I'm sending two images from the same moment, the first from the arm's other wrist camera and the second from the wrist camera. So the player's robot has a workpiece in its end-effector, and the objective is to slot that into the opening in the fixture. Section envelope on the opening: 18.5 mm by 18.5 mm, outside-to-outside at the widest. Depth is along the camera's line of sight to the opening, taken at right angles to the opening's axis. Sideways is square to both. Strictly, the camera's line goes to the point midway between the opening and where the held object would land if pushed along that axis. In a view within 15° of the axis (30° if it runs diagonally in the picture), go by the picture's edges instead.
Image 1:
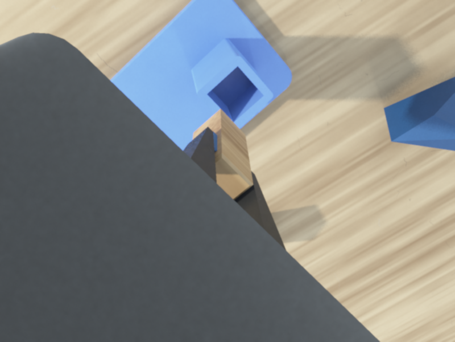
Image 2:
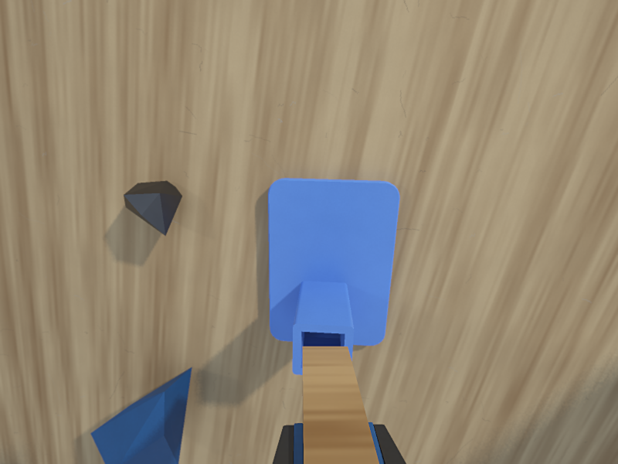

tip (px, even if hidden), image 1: (219,132)
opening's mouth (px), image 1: (235,94)
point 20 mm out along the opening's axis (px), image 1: (242,109)
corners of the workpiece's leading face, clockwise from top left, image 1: (196,131), (220,110), (242,133), (218,153)
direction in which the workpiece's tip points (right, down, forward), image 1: [-0.03, -0.43, 0.90]
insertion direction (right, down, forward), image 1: [-0.14, -0.44, 0.89]
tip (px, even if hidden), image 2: (324,364)
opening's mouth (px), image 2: (322,351)
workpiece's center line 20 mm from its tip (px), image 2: (330,411)
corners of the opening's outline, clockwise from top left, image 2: (301,331), (345,333), (342,370), (300,367)
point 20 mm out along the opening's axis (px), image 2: (321,387)
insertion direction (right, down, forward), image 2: [0.05, -0.27, 0.96]
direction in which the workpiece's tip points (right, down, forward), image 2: [-0.03, -0.20, 0.98]
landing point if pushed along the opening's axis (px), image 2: (324,324)
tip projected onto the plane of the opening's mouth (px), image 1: (213,113)

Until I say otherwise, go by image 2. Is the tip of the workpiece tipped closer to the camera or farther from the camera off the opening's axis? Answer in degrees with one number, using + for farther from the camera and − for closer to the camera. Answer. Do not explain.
3.9

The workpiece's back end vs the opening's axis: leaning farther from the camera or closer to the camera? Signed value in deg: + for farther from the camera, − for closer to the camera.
-3.9

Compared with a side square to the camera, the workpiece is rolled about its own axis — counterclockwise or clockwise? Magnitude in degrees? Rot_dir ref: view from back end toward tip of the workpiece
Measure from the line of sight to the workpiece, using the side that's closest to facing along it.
7.7 degrees clockwise

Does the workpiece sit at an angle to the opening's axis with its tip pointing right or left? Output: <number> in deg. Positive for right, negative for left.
-4.8

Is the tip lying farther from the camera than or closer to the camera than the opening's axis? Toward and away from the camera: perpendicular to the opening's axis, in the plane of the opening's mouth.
closer

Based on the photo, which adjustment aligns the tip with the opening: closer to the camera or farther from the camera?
farther

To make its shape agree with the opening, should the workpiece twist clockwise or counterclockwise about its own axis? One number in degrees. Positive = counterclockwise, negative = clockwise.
-0.6
